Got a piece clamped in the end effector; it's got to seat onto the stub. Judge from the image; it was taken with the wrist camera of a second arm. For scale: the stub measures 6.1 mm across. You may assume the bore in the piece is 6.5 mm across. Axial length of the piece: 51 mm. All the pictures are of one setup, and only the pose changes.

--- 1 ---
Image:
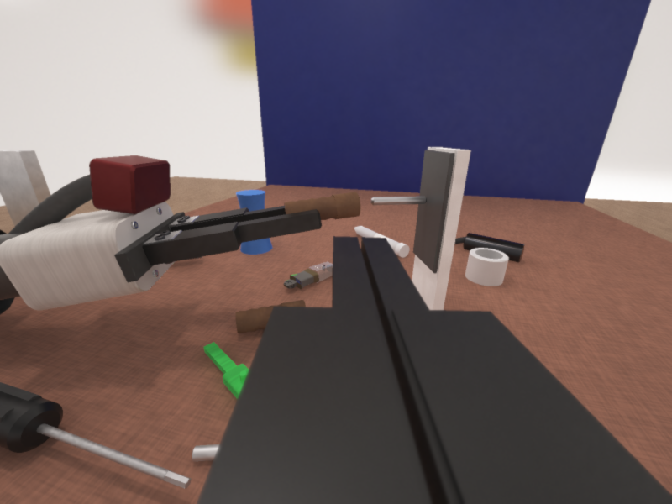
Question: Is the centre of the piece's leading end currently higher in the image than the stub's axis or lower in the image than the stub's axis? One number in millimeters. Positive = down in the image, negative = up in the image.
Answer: 1.8
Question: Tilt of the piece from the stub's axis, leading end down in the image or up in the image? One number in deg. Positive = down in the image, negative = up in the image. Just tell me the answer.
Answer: -6
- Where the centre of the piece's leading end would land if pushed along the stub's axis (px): (373, 203)

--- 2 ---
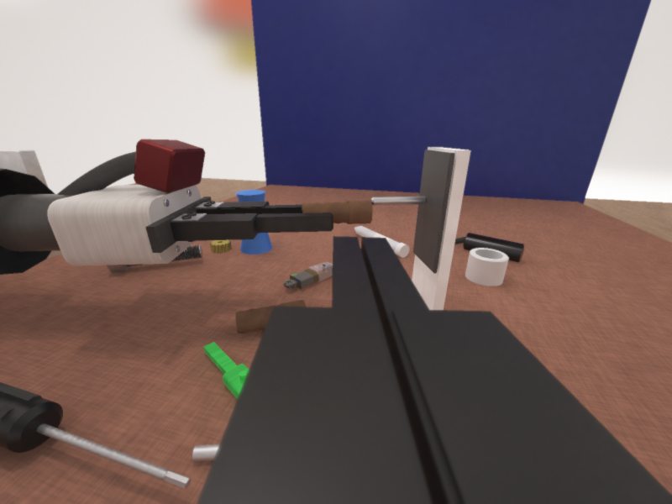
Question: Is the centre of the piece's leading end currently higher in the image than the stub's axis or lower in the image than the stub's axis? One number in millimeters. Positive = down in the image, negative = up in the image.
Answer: 8.0
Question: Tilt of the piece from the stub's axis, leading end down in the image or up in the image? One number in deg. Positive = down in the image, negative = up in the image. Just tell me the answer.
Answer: 0
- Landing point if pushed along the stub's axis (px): (370, 212)

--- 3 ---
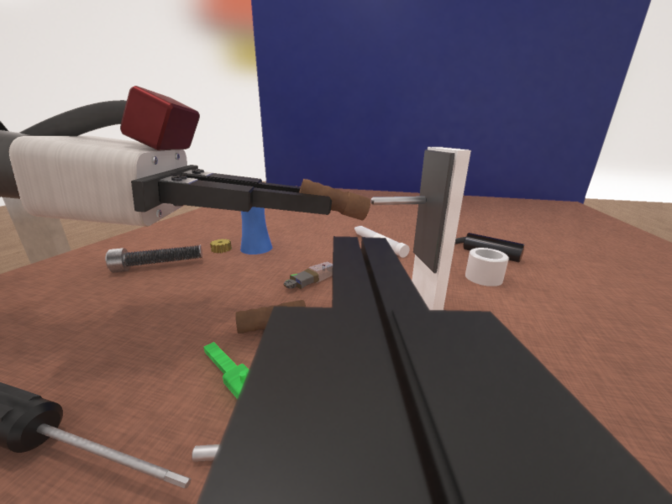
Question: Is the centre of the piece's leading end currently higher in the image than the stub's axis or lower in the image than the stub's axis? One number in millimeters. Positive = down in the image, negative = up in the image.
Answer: 6.1
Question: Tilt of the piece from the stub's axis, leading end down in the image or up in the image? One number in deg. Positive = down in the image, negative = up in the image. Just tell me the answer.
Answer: 18
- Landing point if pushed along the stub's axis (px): (370, 209)

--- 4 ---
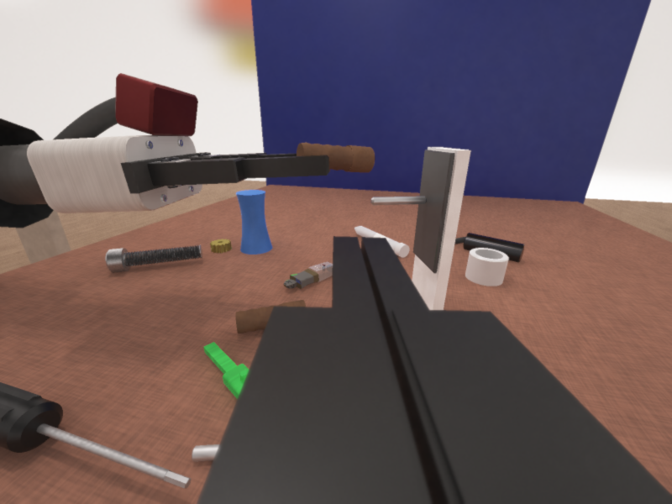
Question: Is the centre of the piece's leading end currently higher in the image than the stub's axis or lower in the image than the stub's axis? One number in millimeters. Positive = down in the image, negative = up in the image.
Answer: -29.3
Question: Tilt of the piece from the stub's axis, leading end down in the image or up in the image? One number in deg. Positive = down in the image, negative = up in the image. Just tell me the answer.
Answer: 2
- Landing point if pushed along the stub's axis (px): (373, 160)

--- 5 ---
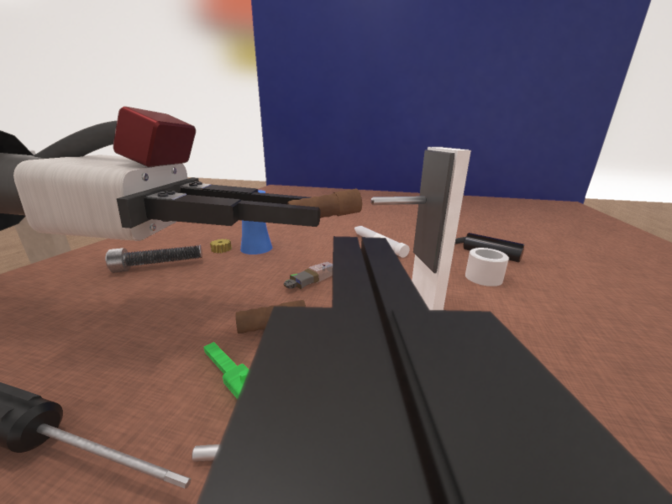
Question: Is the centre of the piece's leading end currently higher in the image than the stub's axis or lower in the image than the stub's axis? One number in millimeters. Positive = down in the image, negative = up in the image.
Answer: -0.8
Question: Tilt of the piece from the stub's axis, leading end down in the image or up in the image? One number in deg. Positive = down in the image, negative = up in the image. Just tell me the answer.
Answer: -8
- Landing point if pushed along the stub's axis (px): (371, 200)

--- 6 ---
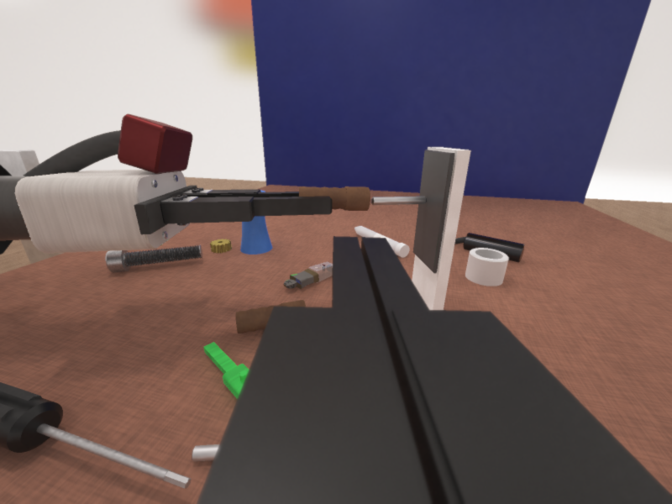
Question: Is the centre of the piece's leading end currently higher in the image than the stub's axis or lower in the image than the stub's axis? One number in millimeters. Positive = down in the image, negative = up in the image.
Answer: -1.7
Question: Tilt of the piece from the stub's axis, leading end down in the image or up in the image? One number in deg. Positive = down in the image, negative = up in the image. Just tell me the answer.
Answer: 2
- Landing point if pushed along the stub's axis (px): (371, 199)

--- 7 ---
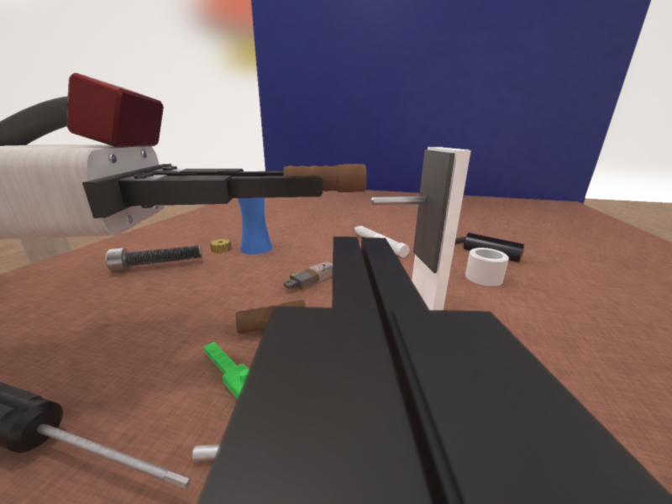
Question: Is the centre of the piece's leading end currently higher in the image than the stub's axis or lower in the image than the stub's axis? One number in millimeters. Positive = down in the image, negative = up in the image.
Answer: -15.8
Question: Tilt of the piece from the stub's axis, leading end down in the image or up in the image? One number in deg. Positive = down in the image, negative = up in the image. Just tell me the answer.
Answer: 0
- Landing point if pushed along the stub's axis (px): (380, 178)

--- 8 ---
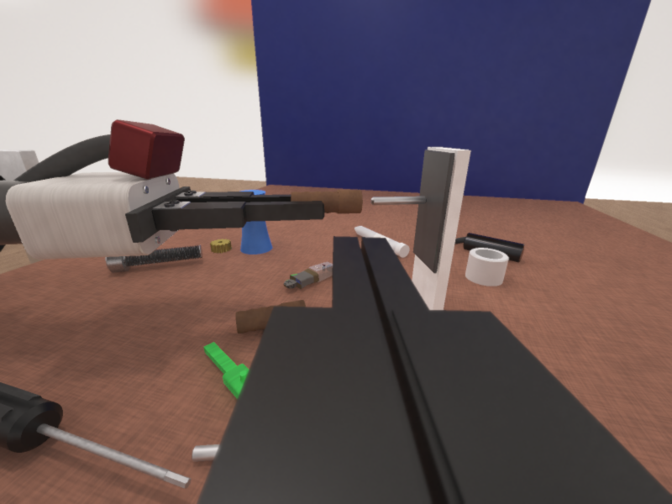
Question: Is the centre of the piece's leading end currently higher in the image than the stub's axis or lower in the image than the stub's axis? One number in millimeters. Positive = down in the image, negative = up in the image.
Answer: 0.0
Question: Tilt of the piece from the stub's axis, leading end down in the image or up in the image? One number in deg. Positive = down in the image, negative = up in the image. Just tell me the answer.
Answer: 0
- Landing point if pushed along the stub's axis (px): (371, 201)
